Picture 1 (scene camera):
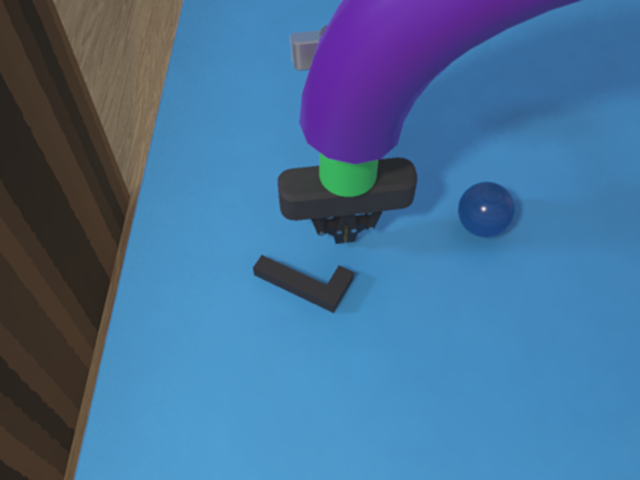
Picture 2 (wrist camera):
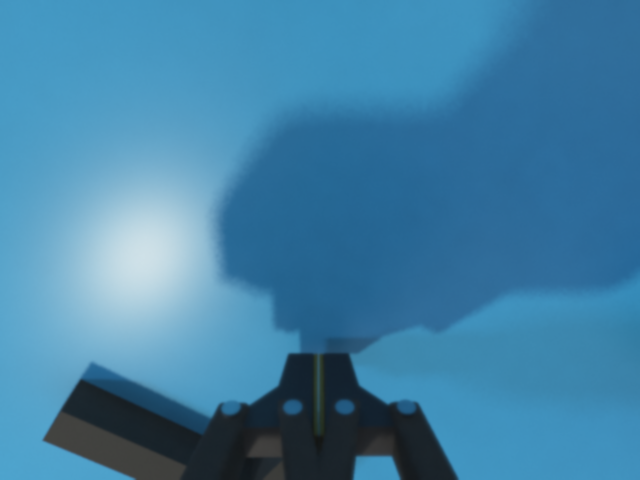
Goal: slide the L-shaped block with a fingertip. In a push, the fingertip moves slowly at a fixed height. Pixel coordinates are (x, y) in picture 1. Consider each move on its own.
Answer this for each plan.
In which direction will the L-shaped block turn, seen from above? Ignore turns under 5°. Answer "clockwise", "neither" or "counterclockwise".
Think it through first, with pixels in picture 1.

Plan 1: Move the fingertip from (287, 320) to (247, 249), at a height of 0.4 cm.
Center of mass: (306, 283)
Looking along the push, its line passes 3.0 cm left of the center of mass.
Pushing on the left turns it clockwise.
Answer: clockwise

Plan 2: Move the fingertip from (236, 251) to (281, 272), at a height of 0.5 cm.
Center of mass: (306, 283)
The line of the push goes through the center of mass.
That leaves almost no lever to turn it.
Answer: neither

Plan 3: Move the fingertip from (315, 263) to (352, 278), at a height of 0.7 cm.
Center of mass: (306, 283)
Looking along the push, its line passes 2.0 cm left of the center of mass.
Pushing on the left turns it clockwise.
Answer: clockwise

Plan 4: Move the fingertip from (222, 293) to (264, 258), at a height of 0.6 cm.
Center of mass: (306, 283)
Looking along the push, its line passes 4.4 cm left of the center of mass.
Pushing on the left turns it clockwise.
Answer: clockwise

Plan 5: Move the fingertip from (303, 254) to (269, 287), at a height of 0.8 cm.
Center of mass: (306, 283)
Looking along the push, its line passes 2.1 cm right of the center of mass.
Pushing on the right turns it counterclockwise.
Answer: counterclockwise
